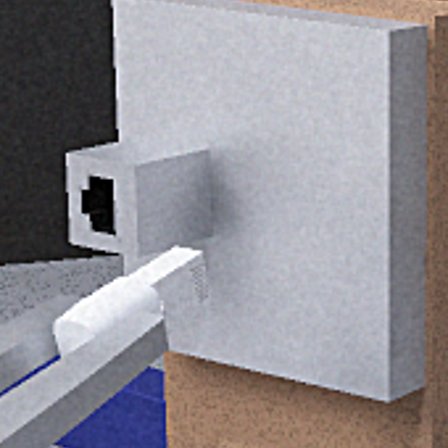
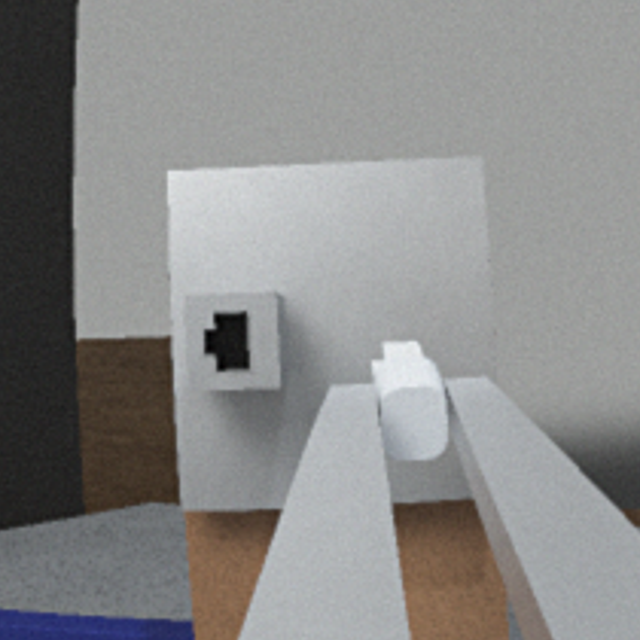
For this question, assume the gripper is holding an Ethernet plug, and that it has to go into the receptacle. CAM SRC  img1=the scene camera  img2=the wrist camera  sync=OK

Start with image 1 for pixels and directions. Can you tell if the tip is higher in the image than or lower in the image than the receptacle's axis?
Lower

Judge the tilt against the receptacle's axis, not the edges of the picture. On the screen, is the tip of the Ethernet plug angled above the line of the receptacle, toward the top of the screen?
Yes

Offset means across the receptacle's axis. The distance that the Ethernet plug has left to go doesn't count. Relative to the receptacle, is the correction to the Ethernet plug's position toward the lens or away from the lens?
Away from the lens

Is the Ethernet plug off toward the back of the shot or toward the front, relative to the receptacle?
Toward the front
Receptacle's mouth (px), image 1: (101,205)
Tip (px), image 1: (195,275)
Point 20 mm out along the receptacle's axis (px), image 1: (28,223)
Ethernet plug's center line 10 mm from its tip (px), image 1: (160,297)
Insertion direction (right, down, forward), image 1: [0.46, -0.23, 0.86]
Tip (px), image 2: (401,371)
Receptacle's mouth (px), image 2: (231,341)
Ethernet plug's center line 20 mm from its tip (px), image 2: (408,401)
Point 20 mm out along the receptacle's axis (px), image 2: (217,341)
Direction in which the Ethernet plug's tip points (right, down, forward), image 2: [-0.05, -0.06, 1.00]
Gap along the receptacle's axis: 0.0094 m
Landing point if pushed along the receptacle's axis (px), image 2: (398,370)
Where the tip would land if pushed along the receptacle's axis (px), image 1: (227,264)

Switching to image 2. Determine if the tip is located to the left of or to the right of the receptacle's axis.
Right

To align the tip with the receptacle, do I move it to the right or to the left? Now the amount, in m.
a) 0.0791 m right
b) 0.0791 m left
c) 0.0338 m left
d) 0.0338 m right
c
